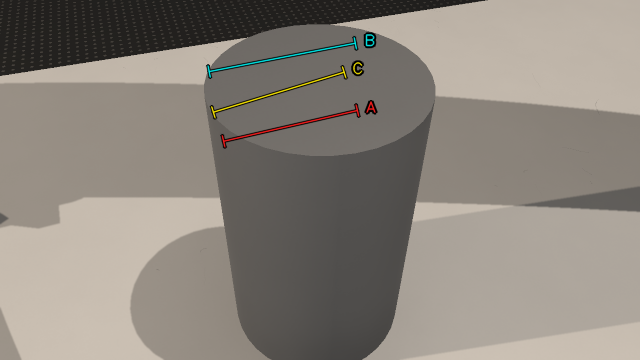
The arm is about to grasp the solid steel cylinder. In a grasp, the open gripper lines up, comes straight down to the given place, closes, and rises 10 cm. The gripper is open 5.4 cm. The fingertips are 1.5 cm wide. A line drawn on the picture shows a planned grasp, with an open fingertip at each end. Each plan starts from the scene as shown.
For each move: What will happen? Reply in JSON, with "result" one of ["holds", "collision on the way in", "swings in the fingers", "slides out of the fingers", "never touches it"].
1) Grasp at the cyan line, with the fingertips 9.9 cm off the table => {"result": "slides out of the fingers"}
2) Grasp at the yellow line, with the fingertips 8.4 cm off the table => {"result": "slides out of the fingers"}
